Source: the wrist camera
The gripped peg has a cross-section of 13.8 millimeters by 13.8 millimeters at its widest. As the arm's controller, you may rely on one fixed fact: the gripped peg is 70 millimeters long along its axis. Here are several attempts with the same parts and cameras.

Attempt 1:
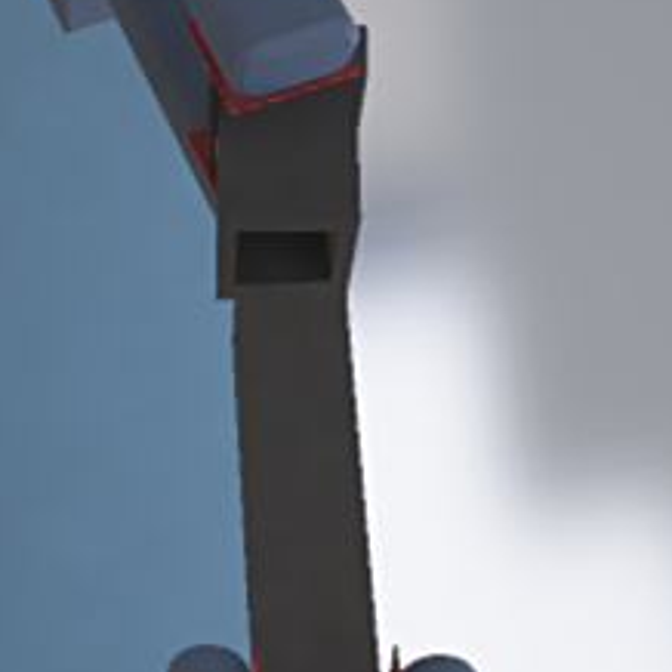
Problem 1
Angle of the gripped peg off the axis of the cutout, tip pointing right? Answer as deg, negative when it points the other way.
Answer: -3
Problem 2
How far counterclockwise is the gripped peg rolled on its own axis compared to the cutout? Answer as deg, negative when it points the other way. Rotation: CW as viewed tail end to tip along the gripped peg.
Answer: 0
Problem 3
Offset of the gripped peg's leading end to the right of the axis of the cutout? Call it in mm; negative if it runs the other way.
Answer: 0.2
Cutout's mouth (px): [284, 261]
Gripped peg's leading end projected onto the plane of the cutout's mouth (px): [286, 200]
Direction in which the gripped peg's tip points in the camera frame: [-0.04, -0.95, 0.31]

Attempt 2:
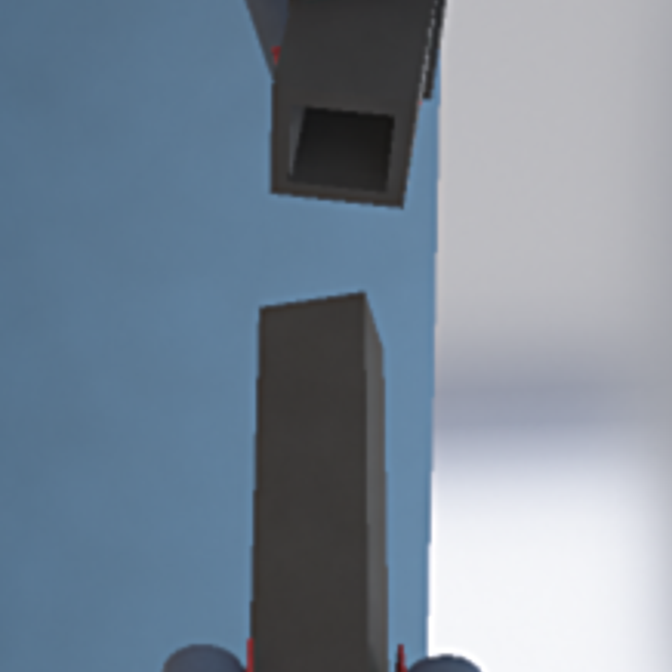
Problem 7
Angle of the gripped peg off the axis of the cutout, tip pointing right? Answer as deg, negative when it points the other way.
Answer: -9
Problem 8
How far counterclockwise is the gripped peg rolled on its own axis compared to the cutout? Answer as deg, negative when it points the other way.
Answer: 14
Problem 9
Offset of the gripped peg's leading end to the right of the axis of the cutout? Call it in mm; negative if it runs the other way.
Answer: 2.4
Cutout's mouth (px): [339, 150]
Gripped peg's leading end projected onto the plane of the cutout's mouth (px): [353, 171]
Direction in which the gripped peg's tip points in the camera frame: [0.05, -0.92, 0.39]

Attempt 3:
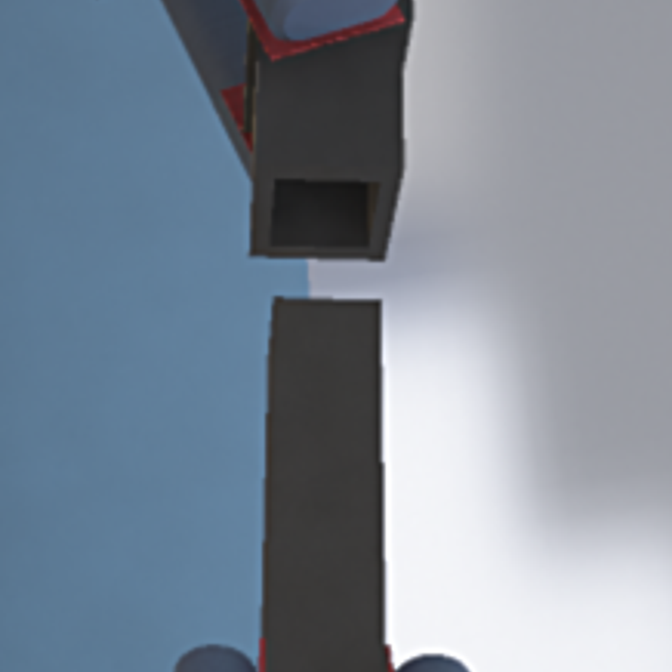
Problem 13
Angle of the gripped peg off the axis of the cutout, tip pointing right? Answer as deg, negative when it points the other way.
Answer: 0
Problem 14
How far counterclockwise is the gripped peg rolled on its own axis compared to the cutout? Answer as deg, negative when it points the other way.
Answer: 0
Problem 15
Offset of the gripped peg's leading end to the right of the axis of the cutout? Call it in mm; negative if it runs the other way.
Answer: 0.0
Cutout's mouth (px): [323, 215]
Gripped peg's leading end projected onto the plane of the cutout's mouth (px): [323, 215]
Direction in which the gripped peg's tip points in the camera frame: [0.05, -0.92, 0.39]

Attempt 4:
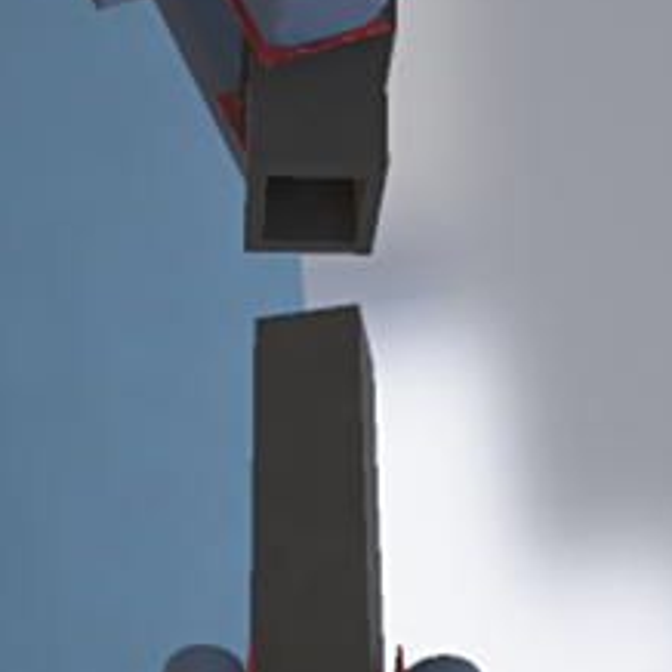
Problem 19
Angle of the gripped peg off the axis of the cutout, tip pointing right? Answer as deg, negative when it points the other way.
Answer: -1
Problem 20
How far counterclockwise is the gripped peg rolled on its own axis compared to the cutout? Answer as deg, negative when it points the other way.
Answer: 15
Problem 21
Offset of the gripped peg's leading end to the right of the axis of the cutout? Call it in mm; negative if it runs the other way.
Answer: 0.5
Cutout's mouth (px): [312, 210]
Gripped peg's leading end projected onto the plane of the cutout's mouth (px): [316, 186]
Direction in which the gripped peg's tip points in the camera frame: [0.04, -0.89, 0.45]

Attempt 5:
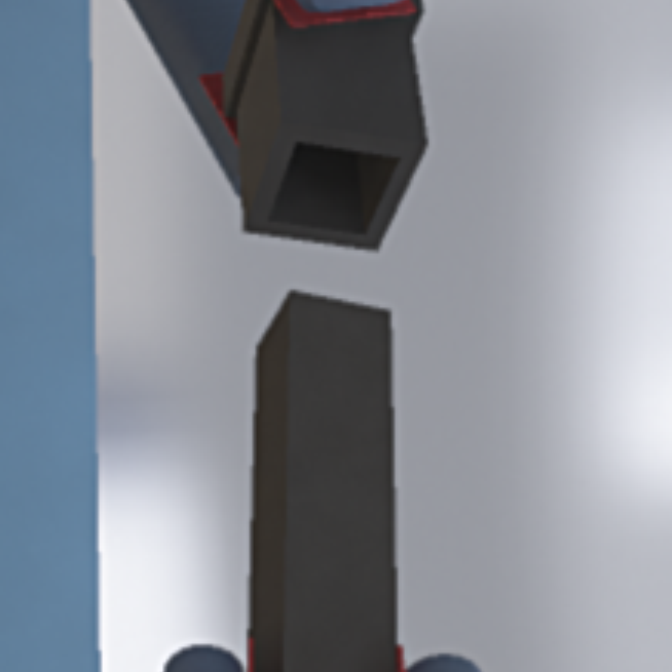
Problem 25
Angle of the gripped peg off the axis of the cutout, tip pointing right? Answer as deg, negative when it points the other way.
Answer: 4
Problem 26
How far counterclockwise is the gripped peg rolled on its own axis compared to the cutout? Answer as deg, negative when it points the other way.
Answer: -4
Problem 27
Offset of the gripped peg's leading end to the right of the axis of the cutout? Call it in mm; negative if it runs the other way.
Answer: -3.0
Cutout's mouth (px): [332, 190]
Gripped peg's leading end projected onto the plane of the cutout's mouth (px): [313, 232]
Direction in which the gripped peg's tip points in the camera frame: [0.05, -0.92, 0.39]

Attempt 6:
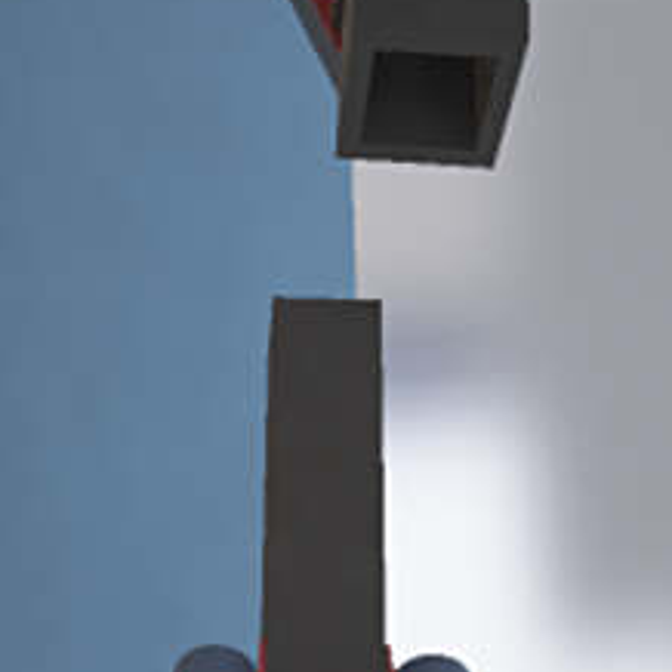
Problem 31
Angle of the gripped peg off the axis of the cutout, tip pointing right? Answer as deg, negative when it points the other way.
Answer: -3
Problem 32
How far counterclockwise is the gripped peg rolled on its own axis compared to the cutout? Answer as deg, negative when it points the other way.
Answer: 0
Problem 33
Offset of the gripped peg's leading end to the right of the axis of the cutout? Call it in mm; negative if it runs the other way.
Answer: -11.6
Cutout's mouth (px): [426, 102]
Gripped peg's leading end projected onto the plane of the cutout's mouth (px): [326, 255]
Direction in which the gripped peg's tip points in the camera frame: [0.05, -0.92, 0.39]

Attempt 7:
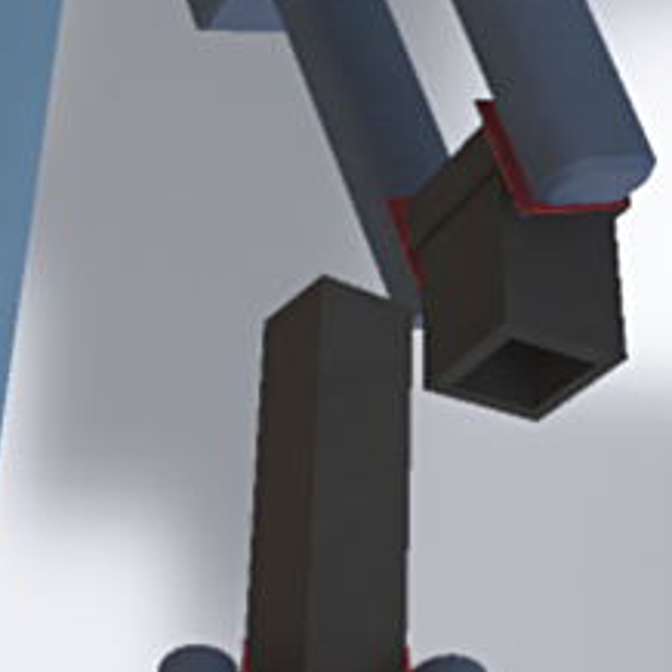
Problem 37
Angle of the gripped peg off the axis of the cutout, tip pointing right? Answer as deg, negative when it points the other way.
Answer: 2
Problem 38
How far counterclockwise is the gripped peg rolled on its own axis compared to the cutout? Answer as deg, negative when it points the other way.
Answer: -5
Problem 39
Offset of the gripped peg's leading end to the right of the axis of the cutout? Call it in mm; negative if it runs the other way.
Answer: -24.0
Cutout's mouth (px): [522, 375]
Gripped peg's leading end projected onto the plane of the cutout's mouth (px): [337, 310]
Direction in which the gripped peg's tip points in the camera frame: [0.07, -0.95, 0.32]

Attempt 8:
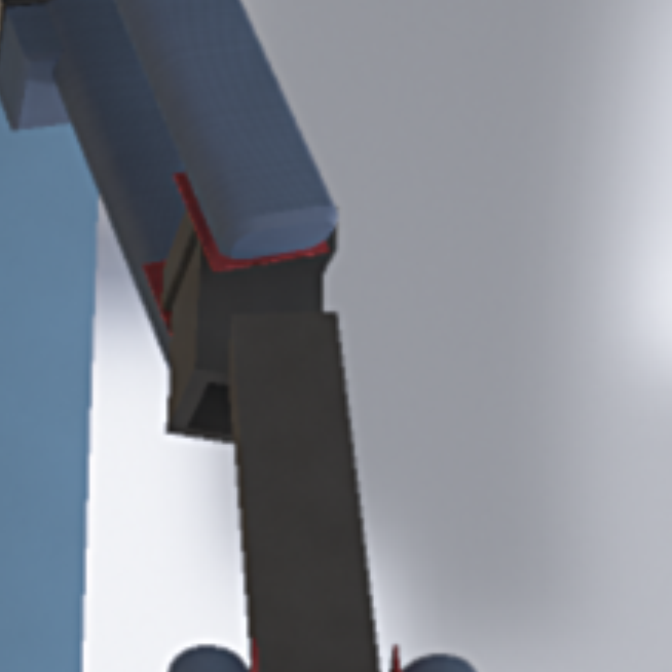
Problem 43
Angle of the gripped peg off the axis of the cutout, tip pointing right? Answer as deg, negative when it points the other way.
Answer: -5
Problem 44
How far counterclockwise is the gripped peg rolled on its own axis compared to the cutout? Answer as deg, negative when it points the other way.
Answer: 14
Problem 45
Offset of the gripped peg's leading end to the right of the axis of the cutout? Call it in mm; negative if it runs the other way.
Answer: 5.4
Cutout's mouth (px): [241, 412]
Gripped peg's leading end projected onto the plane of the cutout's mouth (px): [281, 321]
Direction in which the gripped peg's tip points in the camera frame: [-0.04, -0.88, 0.47]
